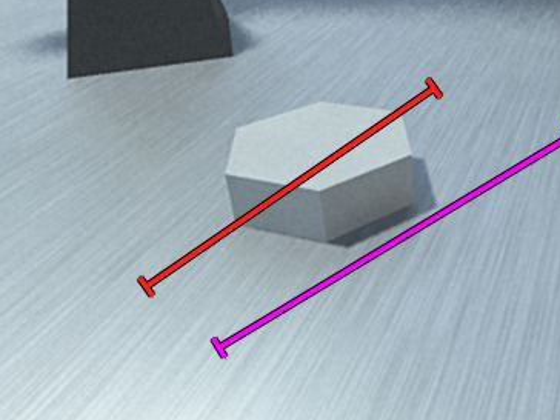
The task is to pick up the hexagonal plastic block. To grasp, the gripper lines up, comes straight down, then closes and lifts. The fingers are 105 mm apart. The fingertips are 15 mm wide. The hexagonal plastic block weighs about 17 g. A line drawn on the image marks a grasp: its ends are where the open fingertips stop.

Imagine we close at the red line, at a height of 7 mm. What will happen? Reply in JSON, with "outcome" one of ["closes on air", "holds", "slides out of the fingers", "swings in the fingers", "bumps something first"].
{"outcome": "holds"}
